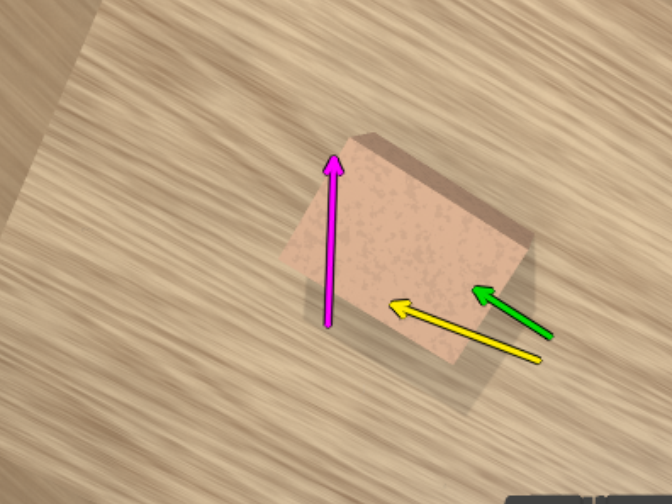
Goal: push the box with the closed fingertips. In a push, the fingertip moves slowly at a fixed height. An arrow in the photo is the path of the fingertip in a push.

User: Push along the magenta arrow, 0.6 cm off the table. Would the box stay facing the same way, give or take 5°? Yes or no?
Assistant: No

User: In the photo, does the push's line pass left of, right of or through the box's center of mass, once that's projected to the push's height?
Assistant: Left of it

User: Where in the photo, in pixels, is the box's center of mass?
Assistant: (412, 245)

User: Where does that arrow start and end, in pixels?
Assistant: From (327, 325) to (334, 159)
